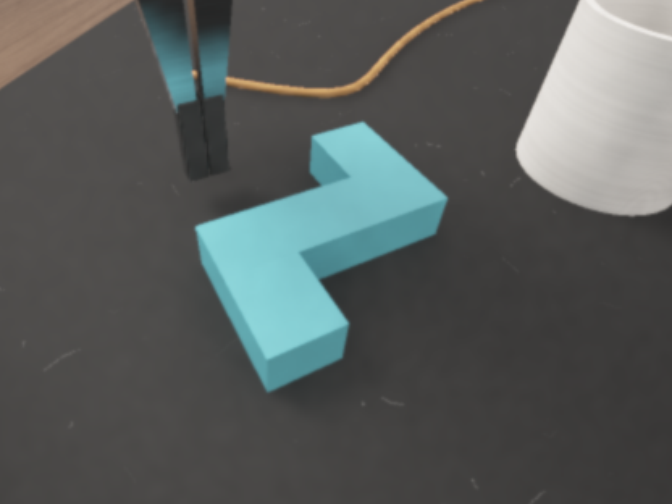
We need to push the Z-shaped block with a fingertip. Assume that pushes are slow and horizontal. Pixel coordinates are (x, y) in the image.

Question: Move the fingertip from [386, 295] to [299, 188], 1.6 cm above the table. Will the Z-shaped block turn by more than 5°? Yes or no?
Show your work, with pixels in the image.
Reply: In the image, it goes mostly up.
The center of mass is at [324, 230]. Projected to the push's height, it's at [325, 220].
The push's line passes through the center of mass.
Pushing up, through the center of mass, slides it with almost no turn.
Answer: No
